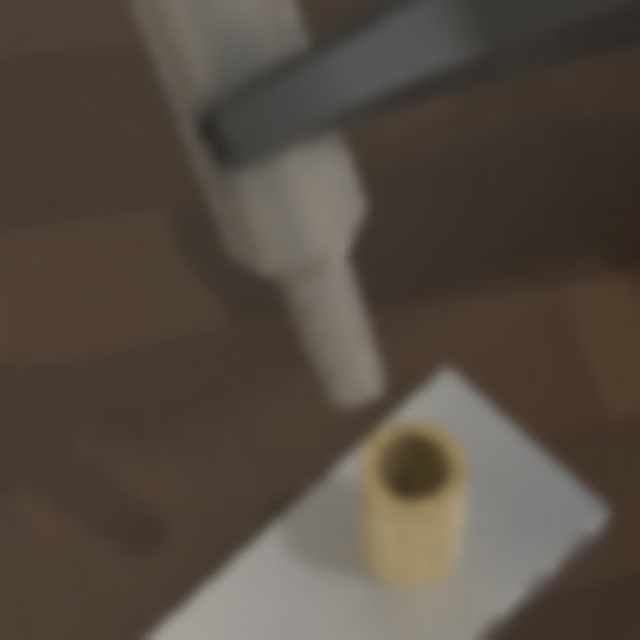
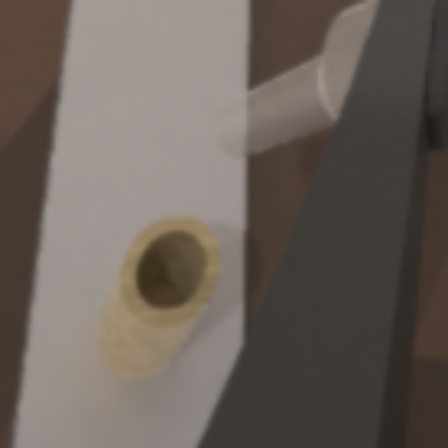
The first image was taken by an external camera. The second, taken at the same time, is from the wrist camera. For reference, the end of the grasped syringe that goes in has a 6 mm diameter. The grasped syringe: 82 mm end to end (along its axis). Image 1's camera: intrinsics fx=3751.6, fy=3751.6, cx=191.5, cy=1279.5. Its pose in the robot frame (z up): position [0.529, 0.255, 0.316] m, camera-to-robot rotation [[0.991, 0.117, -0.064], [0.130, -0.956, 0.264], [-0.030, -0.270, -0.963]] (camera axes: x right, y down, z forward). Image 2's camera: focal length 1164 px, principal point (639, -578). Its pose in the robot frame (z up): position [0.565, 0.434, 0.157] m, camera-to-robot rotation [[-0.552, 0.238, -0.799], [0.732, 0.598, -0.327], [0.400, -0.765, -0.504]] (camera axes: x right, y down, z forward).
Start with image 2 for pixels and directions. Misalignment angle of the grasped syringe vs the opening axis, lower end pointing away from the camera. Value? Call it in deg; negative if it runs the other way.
-11

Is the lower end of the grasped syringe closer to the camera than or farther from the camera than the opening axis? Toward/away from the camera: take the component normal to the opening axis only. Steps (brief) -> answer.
Image 2: lower end at (235, 129), opening at (171, 269)
Image 1: lower end at (357, 389), opening at (413, 467)
Let g be the gap along the axis, d the offset away from image 2's camera, and s the offset to the right in image 2
s ≈ -0.4 mm
In image 2 it looks 11.3 mm out along the axis: 0.34 g + 0.94 d = 11.3
In image 1 it looks 6.1 mm out along the axis: 0.47 g - 0.32 d + 0.82 s = 6.1
Solving: g = 17.5 mm, d = 5.7 mm
=> farther

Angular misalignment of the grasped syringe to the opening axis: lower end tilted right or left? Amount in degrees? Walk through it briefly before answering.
Lower end at (235, 129)
10 mm back along its center line: (316, 94)
If it were straight, that would be at (260, 78)
The difference has a component of 57.8 px right
At about 10.92 px/mm, that's 57.8 / 10.92 = 5.3 mm
Its back end leans asin(5.3 / 10) = 32° that way, so its lower end points left
=> left, 32°
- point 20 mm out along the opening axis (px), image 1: (419, 352)
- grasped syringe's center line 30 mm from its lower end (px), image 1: (239, 73)
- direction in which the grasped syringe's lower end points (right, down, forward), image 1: [0.33, 0.66, 0.67]
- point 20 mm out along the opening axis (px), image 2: (215, 180)
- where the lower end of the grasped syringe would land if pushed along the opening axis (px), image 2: (197, 208)
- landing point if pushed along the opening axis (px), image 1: (354, 489)
